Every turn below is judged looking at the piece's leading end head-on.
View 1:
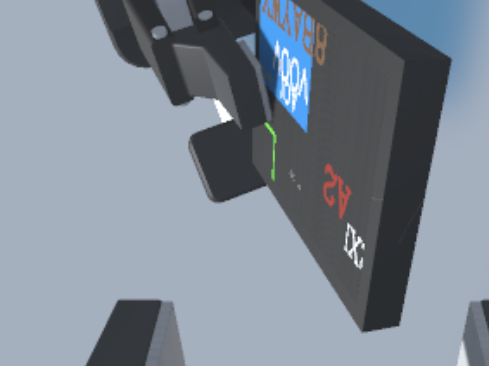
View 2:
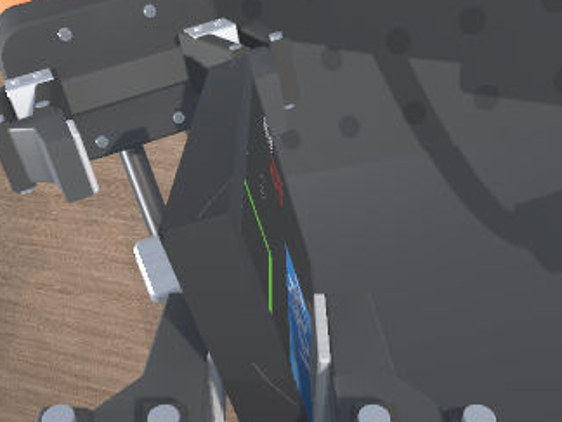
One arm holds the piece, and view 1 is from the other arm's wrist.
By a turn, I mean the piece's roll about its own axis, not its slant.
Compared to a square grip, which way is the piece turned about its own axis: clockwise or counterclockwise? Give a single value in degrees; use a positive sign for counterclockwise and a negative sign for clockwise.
-17
